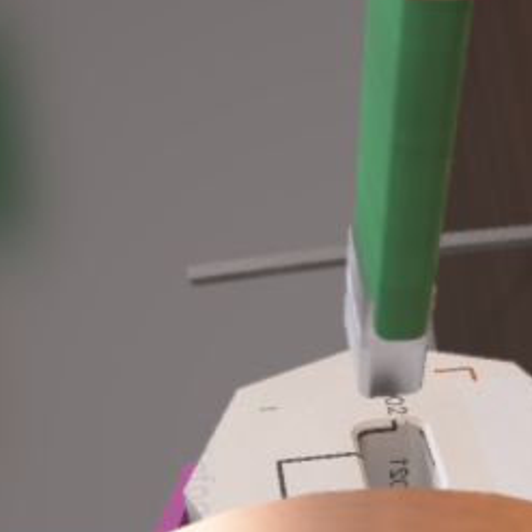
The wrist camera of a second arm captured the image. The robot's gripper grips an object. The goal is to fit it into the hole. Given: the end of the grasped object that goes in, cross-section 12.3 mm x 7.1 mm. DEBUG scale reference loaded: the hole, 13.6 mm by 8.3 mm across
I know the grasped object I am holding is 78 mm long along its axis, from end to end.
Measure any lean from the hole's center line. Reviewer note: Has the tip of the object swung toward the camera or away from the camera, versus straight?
The tip has swung 15° away from the camera.

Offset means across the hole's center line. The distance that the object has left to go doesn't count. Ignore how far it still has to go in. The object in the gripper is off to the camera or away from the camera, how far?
Away from the camera, 2 mm.

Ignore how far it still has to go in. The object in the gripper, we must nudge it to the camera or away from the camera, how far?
To the camera, 2 mm.

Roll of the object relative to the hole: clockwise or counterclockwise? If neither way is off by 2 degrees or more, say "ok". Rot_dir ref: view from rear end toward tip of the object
ok

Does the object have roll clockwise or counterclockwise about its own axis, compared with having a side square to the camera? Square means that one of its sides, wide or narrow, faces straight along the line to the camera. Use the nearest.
Counterclockwise

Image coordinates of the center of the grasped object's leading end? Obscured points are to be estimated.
[382, 354]

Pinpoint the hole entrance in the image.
[398, 456]

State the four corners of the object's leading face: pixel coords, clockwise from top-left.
[345, 318], [403, 313], [422, 393], [360, 399]

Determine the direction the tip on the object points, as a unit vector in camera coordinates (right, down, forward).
[-0.07, 0.55, 0.83]

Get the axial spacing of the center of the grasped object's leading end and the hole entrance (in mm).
13 mm

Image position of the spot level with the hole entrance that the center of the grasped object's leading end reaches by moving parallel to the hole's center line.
[381, 444]

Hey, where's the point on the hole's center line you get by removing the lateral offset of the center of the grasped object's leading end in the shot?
[401, 366]
